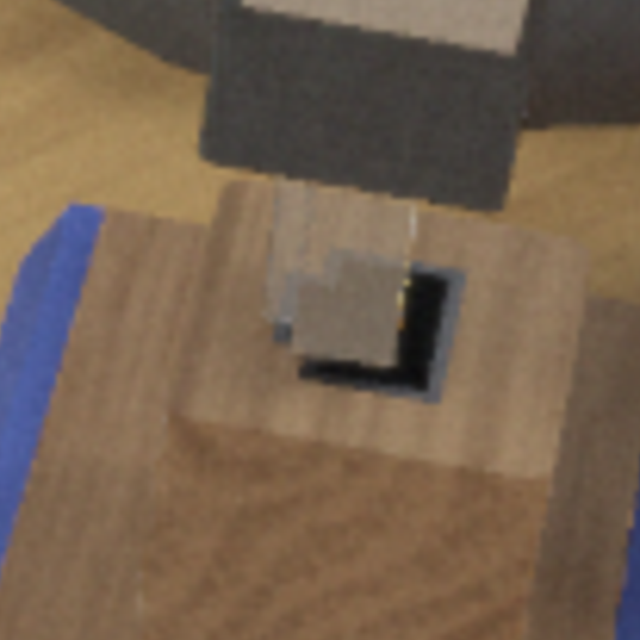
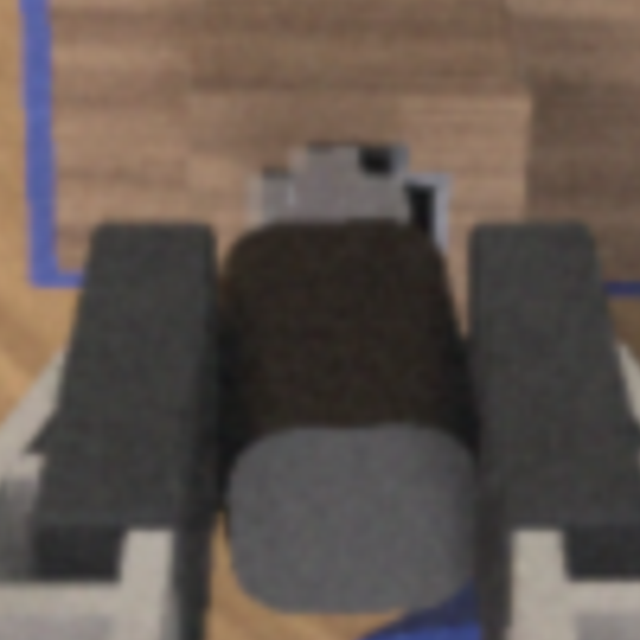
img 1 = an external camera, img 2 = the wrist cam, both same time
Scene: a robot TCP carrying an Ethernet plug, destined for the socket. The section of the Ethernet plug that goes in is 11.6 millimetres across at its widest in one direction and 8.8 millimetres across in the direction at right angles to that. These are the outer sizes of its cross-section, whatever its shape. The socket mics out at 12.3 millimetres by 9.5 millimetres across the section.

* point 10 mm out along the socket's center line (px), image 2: (358, 287)
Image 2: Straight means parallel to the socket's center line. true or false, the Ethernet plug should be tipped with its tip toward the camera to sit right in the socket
true
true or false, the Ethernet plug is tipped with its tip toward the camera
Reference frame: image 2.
false
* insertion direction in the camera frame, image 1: [-0.18, 0.81, 0.56]
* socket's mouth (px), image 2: (354, 225)
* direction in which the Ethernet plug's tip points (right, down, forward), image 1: [-0.15, 0.83, 0.54]
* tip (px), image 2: (324, 214)
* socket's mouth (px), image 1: (383, 324)
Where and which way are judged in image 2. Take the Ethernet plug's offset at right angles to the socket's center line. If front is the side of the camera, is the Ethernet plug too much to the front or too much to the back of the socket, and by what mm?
Too much to the front, 2.4 mm.
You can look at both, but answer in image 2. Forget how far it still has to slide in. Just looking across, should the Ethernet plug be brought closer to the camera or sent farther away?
farther away
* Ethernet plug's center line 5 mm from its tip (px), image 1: (357, 247)
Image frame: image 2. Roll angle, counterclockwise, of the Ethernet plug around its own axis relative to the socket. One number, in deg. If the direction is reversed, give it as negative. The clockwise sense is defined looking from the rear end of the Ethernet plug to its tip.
2
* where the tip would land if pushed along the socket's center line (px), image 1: (345, 341)
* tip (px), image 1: (350, 309)
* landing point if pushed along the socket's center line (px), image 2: (324, 198)
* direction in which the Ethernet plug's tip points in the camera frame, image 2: [-0.05, -0.39, 0.92]
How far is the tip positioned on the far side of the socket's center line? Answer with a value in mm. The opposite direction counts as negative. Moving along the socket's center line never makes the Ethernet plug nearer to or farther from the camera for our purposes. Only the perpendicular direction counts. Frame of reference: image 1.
-2.3
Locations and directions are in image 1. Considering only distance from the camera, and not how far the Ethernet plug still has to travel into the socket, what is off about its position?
It is too close to the camera
